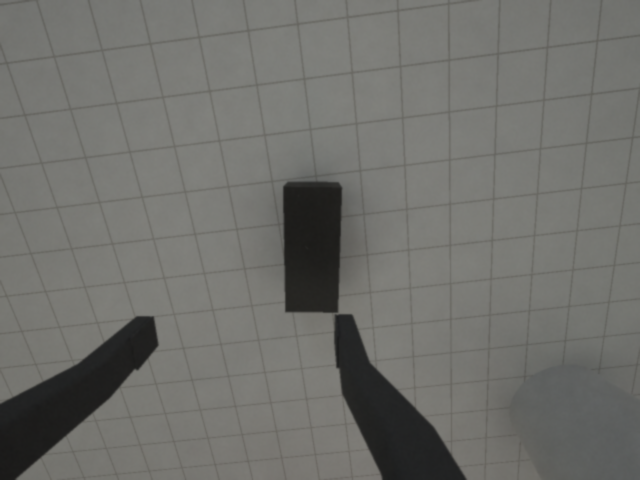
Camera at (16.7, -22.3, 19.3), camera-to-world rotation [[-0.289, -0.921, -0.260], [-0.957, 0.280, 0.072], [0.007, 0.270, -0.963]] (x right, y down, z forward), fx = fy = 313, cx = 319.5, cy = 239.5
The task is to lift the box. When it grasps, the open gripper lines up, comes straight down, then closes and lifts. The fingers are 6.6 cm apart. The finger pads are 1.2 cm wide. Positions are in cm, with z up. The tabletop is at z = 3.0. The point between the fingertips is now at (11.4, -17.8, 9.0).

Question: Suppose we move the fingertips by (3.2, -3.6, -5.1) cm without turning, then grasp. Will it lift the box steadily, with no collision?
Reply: Yes.

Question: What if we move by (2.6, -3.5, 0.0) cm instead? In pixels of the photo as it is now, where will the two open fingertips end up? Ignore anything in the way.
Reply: (218, 240) and (411, 238)

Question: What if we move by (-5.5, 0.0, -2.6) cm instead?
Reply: (229, 394) and (361, 393)

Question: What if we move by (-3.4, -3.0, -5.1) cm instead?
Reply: (280, 318) and (400, 317)

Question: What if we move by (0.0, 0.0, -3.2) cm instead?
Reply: (190, 293) and (330, 292)
